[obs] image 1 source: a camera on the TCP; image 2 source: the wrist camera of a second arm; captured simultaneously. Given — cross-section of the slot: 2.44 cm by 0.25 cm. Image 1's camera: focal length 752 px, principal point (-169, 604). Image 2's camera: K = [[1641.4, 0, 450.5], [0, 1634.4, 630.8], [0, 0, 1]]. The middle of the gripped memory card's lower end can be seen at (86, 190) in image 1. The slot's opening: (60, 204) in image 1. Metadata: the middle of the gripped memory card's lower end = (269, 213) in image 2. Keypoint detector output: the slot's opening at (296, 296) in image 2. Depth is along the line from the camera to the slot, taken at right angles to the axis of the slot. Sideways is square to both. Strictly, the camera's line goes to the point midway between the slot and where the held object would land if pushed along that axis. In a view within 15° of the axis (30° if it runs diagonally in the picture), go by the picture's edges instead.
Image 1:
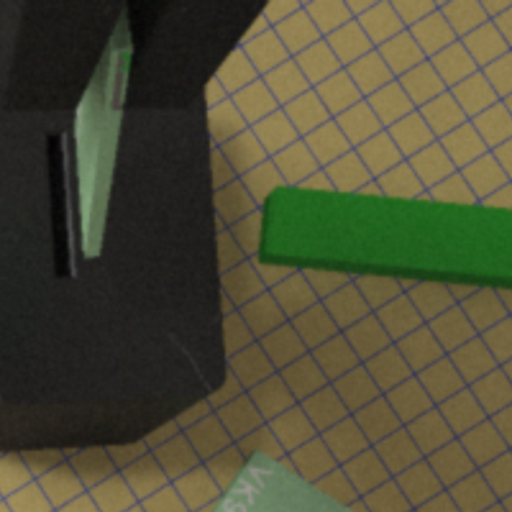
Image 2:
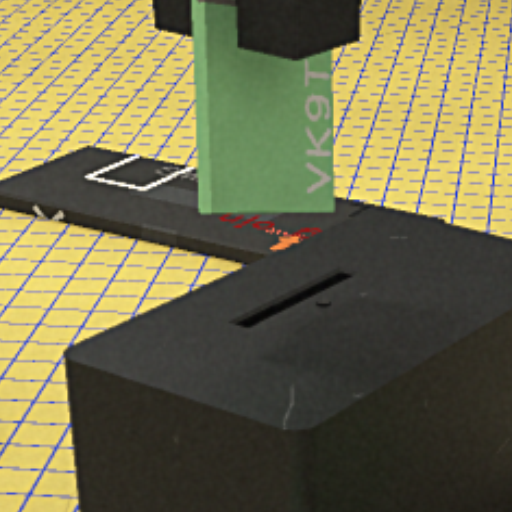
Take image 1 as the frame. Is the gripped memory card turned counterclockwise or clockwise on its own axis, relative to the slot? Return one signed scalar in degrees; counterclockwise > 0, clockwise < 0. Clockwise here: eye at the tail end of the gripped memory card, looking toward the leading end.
-3
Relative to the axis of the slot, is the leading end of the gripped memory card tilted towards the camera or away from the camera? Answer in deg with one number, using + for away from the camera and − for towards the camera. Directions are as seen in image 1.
-7
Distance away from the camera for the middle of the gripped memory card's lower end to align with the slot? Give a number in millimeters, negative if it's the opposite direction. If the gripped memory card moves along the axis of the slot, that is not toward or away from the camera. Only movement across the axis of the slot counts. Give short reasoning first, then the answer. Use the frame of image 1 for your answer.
Image 1: leading end at (86, 190), slot at (60, 204)
Image 2: leading end at (269, 213), slot at (296, 296)
Let g be the gap along the axis, d the offset away from image 1's camera, and s the offset to the right in image 1
s ≈ 2.8 mm
In image 1 it looks 3.0 mm out along the axis: 0.54 g + 0.84 d - 0.01 s = 3.0
In image 2 it looks 10.6 mm out along the axis: 0.93 g + 0.14 d - 0.34 s = 10.6
Solving: g = 13.2 mm, d = -4.8 mm
Answer: 4.8
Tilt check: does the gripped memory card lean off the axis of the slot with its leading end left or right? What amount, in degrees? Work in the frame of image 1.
Right, 17 deg
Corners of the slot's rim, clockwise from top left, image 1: (48, 133), (63, 132), (72, 275), (57, 276)
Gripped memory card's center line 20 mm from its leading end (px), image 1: (101, 67)
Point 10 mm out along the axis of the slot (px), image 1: (78, 168)
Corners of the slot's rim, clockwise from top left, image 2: (232, 321), (340, 268), (355, 272), (247, 326)
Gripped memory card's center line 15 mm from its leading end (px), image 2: (266, 91)
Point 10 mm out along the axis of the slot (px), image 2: (294, 225)
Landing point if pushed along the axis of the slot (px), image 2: (271, 308)
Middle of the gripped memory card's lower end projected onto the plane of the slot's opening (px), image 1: (62, 235)
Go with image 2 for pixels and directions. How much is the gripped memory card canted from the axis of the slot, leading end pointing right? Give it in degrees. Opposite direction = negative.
0
